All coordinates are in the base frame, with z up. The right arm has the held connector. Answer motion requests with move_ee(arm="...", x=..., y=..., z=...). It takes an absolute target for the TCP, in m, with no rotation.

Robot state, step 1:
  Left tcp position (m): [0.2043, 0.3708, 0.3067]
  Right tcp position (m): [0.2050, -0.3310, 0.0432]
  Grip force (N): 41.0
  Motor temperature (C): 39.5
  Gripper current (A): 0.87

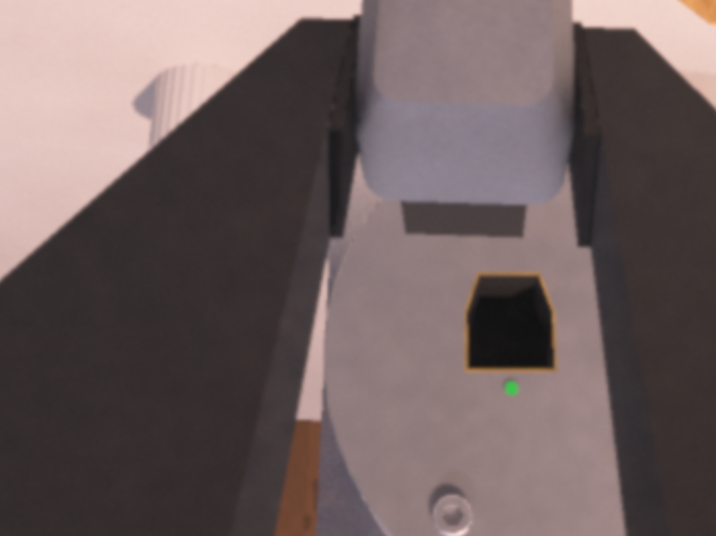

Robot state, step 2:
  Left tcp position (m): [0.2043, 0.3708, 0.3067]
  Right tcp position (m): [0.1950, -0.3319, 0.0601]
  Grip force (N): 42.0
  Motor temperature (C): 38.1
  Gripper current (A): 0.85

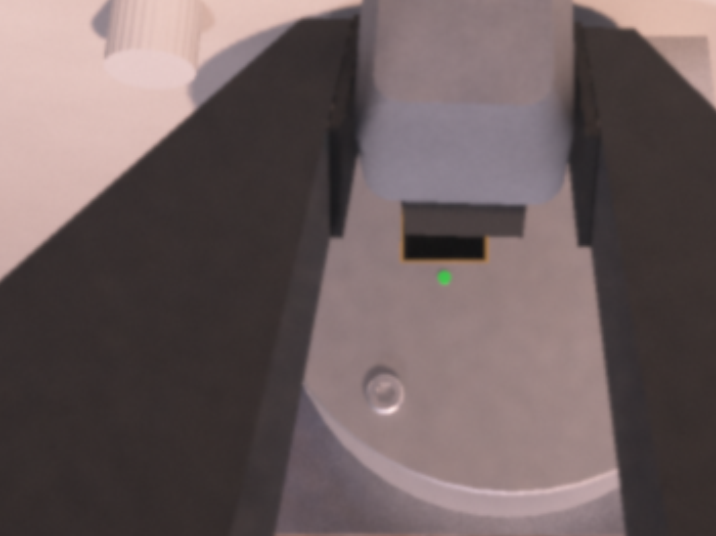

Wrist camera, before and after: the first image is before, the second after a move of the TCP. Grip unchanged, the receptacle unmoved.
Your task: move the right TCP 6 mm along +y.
move_ee(arm="right", x=0.1950, y=-0.3259, z=0.0601)
